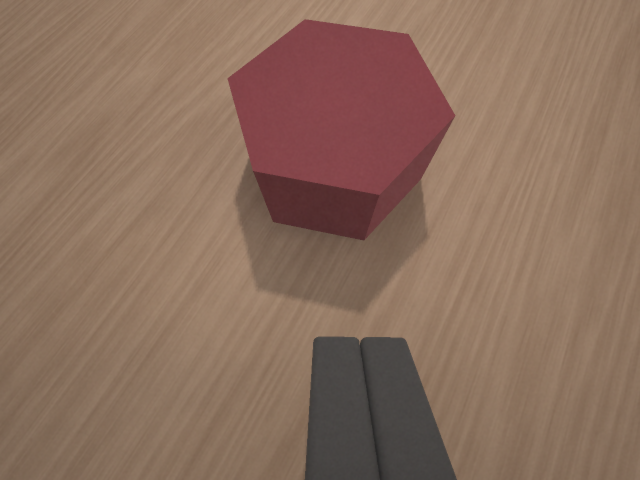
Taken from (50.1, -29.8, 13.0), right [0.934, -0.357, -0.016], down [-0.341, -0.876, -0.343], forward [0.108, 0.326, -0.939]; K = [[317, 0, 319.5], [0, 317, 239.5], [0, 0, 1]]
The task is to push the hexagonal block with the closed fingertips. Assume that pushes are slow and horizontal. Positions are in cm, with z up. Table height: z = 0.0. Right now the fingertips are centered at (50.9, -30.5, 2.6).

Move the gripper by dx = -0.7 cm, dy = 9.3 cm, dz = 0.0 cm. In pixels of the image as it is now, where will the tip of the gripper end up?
(248, 138)

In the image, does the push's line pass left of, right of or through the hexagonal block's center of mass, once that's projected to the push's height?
Left of it

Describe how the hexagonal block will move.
It slides, and turns clockwise by about 35° (seen from above).

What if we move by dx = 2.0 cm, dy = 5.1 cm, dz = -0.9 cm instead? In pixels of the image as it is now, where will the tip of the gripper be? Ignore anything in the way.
(352, 214)

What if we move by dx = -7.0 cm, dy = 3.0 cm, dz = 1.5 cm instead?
(76, 357)

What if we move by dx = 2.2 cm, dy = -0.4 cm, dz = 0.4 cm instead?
(433, 354)

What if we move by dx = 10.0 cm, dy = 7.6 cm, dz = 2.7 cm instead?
(552, 29)

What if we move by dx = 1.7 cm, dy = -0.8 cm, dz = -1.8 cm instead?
(407, 370)

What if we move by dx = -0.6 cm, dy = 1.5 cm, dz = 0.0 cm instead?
(322, 328)
